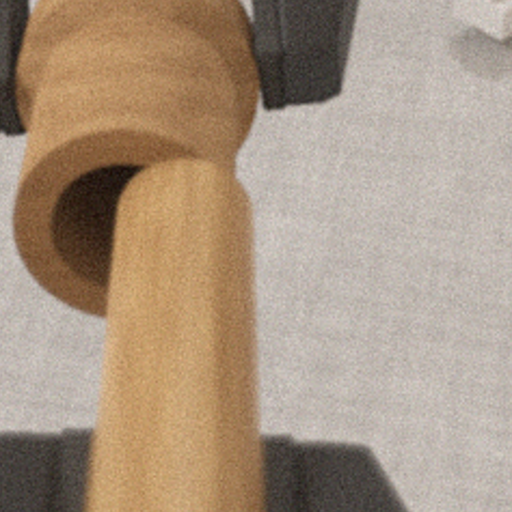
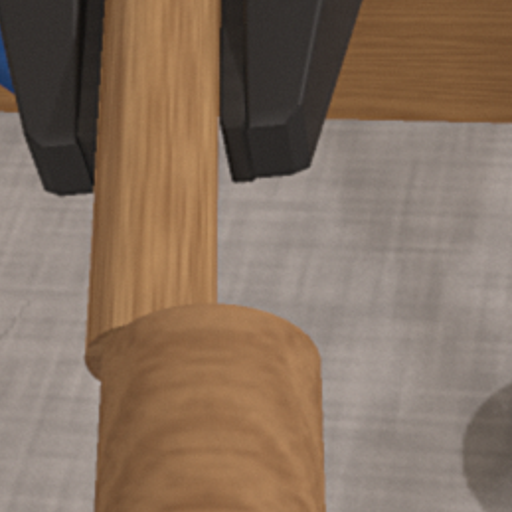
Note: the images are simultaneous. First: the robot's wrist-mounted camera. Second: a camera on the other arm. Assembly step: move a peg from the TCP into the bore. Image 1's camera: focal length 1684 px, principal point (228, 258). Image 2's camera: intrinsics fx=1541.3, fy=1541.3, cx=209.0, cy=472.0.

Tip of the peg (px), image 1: (186, 217)
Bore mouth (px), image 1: (125, 228)
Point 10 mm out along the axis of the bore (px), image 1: (115, 330)
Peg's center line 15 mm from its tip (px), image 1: (180, 377)
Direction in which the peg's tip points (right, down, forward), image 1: [0.00, -0.54, 0.84]
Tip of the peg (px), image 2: (150, 360)
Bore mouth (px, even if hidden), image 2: (211, 367)
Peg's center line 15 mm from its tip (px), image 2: (157, 159)
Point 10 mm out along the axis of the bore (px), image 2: (212, 230)
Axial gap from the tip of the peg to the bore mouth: 0 mm
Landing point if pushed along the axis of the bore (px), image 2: (150, 362)
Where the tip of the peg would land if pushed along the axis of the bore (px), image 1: (186, 216)
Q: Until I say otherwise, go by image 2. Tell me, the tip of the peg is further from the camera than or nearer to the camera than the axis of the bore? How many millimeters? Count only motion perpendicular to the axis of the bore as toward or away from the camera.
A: 0 mm
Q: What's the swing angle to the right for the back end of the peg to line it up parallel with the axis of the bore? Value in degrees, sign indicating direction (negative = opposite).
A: 0
